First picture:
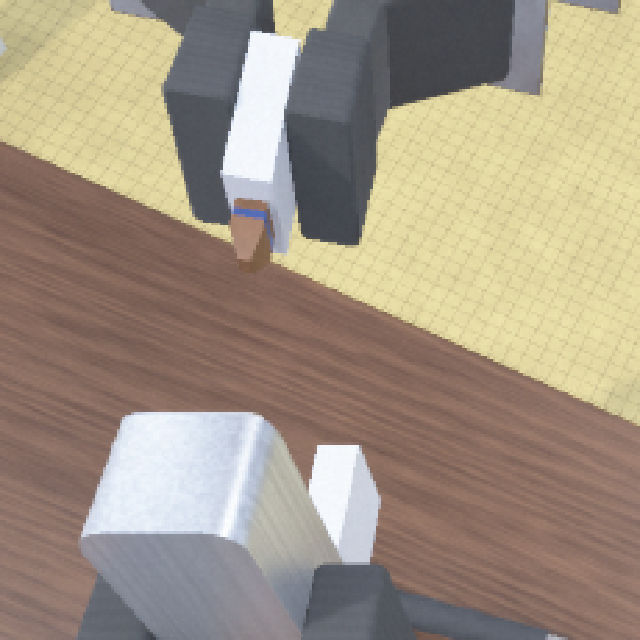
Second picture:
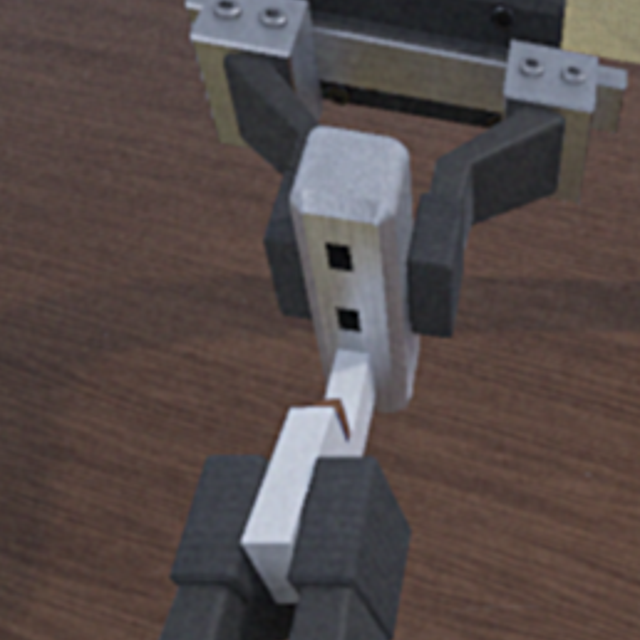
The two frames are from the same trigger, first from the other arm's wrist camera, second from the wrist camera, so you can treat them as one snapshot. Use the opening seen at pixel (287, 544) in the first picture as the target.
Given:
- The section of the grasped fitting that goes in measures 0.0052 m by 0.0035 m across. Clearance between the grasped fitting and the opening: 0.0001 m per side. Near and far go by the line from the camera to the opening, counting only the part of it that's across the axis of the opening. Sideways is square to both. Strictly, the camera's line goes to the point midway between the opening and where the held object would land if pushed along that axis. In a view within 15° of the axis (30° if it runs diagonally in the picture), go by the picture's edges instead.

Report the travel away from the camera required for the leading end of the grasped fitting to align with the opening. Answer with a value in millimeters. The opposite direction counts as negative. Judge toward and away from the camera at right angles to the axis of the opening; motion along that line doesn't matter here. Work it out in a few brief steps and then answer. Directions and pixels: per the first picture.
The first picture: tip at (245, 266), opening at (287, 544)
The second picture: tip at (338, 403), opening at (348, 320)
Let g be the gap along the axis, d the offset away from the first picture's camera, and s the offset to the right in the first picture
s ≈ -11.6 mm
In the first picture it looks 29.9 mm out along the axis: 0.83 g - 0.55 d - 0.03 s = 29.9
In the second picture it looks 11.2 mm out along the axis: 0.76 g + 0.48 d + 0.44 s = 11.2
Solving: g = 28.4 mm, d = -10.9 mm
So: 10.9
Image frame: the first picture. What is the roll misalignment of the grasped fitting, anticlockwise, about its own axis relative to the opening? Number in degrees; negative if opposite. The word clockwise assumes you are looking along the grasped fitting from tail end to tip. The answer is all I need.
12
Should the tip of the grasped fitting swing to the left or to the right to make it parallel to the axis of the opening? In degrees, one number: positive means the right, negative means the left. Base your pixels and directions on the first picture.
-4
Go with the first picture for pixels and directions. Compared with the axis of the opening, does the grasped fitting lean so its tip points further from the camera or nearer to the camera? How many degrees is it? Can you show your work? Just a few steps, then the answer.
Tip at (245, 266)
20 mm back along its center line: (272, 133)
If it were straight, that would be at (278, 157)
The difference has a component of 21.5 px nearer to the camera
At about 6.9 px/mm, that's 21.5 / 6.9 = 3.1 mm
Its tail end leans asin(3.1 / 20) = 9° that way, so its tip points further from the camera
So: 9° further
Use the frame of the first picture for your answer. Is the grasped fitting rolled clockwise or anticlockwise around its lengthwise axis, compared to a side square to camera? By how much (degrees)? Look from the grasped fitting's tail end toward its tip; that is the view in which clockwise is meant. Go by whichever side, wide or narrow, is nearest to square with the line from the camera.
17° clockwise
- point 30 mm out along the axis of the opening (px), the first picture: (330, 355)
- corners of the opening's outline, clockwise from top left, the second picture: (335, 306), (359, 310), (362, 332), (339, 329)
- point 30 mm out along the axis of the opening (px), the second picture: (312, 471)
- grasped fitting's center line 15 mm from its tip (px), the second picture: (311, 484)
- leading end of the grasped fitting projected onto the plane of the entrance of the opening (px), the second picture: (372, 255)
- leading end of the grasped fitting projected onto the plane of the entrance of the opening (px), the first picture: (188, 455)
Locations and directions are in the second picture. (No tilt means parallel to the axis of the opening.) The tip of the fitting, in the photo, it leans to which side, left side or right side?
right
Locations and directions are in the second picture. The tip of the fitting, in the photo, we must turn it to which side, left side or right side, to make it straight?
left
